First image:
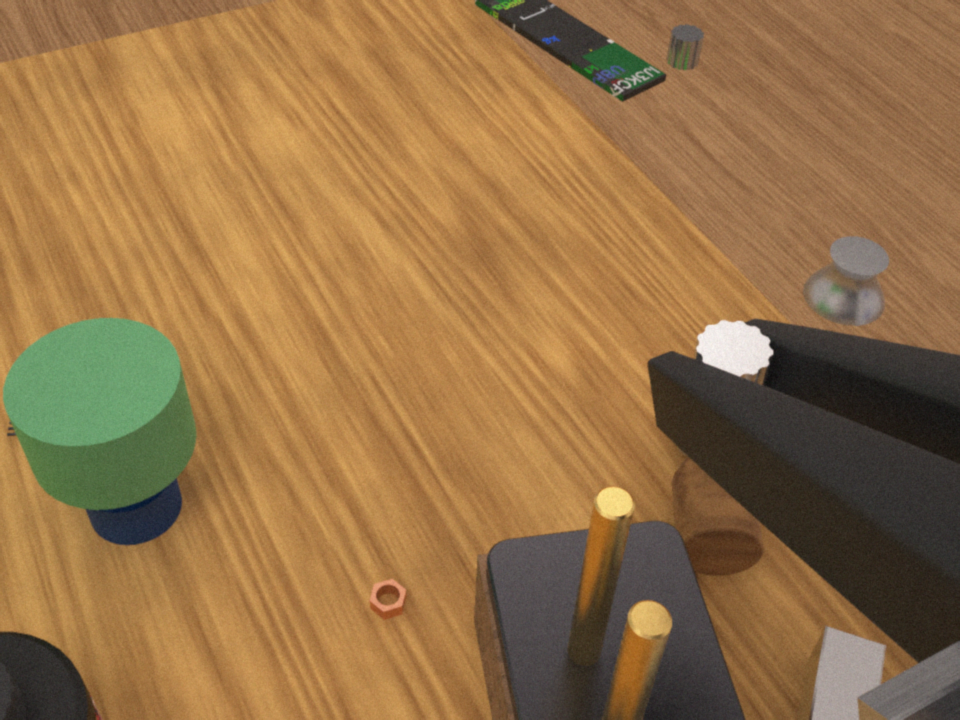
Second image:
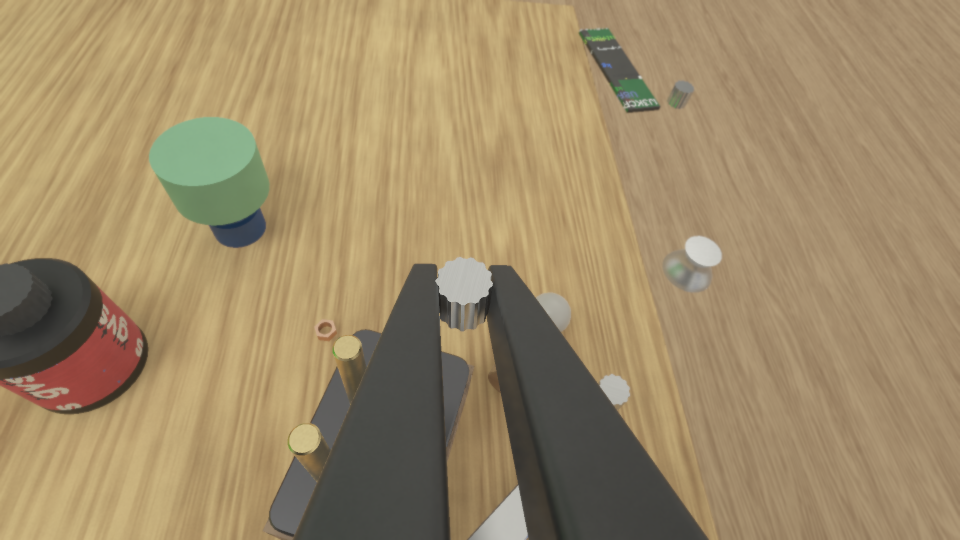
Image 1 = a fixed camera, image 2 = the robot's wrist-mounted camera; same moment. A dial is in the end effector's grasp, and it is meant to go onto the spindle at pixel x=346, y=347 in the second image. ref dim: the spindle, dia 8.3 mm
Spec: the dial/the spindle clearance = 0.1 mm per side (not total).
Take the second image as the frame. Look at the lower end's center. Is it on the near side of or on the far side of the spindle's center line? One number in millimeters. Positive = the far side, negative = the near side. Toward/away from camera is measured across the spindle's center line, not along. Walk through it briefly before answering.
The second image: lower end at (463, 307), spindle at (346, 347)
The first image: lower end at (723, 394), spindle at (614, 501)
Let g be the gap along the axis, d the offset away from the second image's camera, and s the offset to the right in the second image
s ≈ 34.0 mm
In the second image it looks 1.3 mm out along the axis: 0.44 g + 0.87 d - 0.23 s = 1.3
In the first image it looks 18.2 mm across the axis (right is positive): -0.72 d + 0.7 s = 18.2
Solving: g = 5.3 mm, d = 7.8 mm
Answer: +7.8
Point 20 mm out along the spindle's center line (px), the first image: (627, 440)
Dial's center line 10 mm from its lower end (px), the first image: (730, 364)
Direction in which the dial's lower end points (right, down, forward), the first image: [0.02, 0.66, 0.75]
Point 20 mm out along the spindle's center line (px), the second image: (337, 313)
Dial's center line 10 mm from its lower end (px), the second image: (464, 290)
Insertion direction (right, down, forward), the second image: [-0.10, 0.55, 0.83]
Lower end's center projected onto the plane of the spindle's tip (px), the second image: (462, 316)
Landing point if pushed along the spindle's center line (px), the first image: (719, 411)
